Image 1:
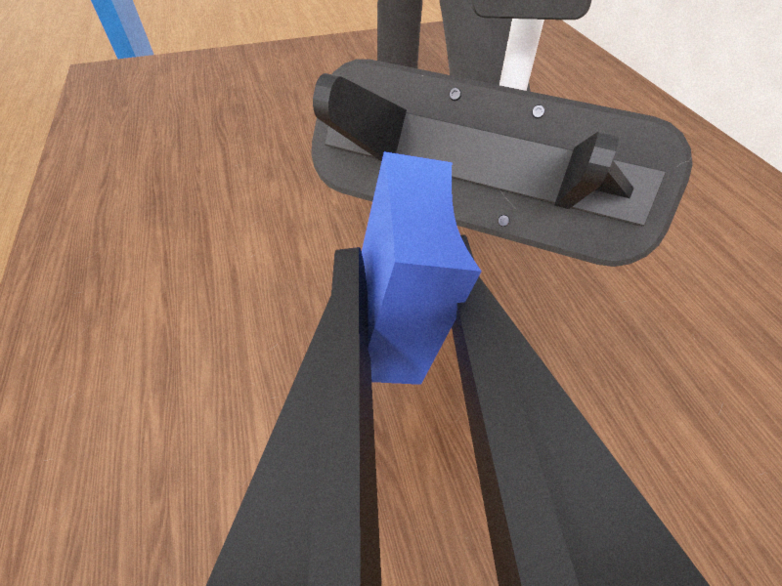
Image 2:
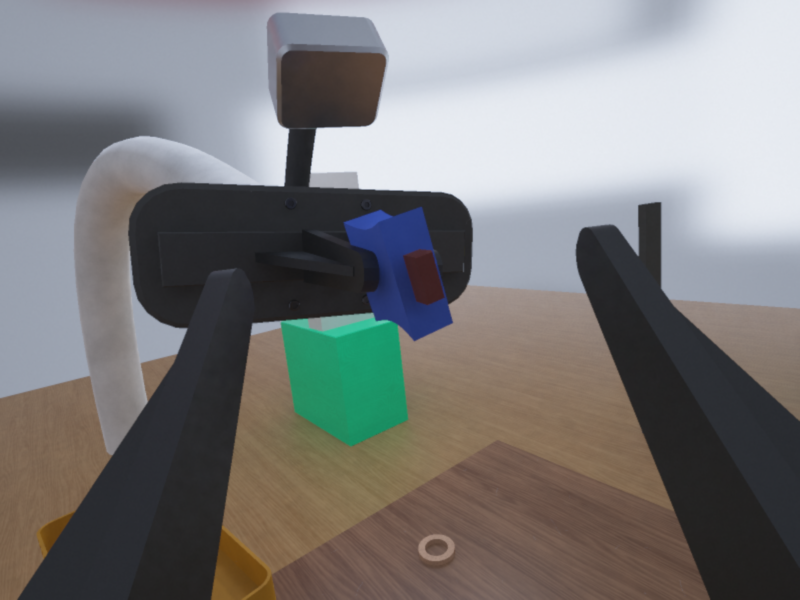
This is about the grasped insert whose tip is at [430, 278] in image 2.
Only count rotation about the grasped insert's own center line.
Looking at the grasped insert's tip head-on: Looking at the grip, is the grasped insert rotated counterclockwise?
Yes
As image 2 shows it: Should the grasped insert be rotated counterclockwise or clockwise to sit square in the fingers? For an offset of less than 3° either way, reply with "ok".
Clockwise
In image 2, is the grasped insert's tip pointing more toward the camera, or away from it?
Toward
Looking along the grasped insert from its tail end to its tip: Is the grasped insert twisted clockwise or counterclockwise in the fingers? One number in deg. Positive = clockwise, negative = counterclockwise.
+18
